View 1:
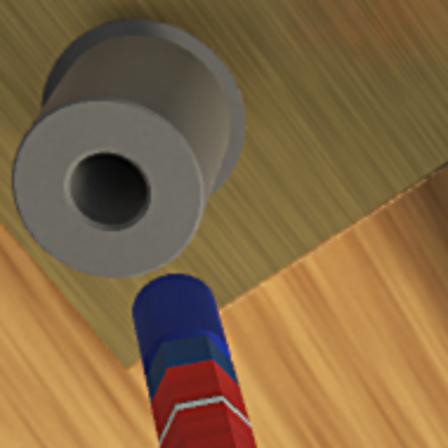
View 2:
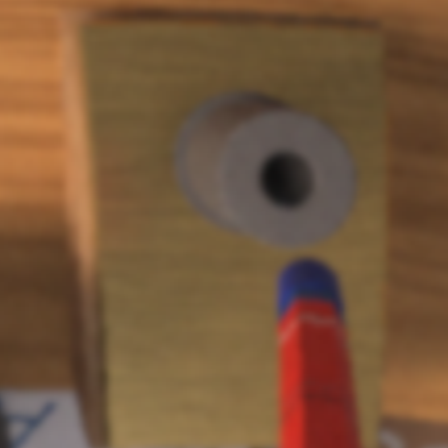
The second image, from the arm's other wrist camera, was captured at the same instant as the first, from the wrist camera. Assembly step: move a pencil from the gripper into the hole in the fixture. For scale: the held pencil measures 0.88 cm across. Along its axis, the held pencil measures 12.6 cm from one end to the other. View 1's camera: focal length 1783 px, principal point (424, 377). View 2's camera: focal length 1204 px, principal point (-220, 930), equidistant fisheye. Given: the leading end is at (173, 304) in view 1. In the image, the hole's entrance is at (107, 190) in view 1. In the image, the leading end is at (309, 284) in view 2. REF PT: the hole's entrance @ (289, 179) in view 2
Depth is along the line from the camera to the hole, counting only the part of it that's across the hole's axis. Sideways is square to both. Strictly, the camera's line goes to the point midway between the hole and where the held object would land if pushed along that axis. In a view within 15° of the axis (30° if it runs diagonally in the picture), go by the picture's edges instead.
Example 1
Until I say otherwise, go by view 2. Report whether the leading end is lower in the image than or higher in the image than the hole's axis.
Lower
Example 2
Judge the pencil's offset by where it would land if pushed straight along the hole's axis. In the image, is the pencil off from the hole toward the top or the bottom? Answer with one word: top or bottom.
bottom
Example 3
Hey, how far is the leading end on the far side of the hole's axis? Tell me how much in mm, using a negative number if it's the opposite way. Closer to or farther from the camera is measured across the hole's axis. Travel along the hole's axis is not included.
-1.1
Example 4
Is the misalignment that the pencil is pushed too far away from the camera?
No
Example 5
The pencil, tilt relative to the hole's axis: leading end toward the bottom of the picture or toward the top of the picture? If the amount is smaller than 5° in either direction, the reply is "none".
Up
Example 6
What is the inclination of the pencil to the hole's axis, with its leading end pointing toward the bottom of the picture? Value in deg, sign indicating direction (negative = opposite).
-14
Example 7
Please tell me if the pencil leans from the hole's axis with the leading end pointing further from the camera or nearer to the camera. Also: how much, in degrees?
9° further
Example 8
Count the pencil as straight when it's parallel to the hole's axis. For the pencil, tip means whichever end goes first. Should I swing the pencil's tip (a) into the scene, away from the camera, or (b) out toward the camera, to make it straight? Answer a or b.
b
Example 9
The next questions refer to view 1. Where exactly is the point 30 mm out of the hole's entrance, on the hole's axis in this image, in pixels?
(56, 291)
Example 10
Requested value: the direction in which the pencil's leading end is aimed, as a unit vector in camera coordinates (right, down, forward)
[-0.24, -0.55, 0.80]
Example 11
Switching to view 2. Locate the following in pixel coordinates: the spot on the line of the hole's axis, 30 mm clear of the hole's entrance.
(347, 204)
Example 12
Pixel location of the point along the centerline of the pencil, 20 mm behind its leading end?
(313, 336)
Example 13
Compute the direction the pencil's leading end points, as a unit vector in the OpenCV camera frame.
[0.33, -0.75, 0.57]
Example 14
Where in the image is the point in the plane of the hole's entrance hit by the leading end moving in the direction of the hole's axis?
(249, 244)
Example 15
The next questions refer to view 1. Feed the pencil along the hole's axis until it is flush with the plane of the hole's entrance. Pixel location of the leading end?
(215, 187)
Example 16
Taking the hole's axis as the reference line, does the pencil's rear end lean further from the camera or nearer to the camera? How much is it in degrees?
0°
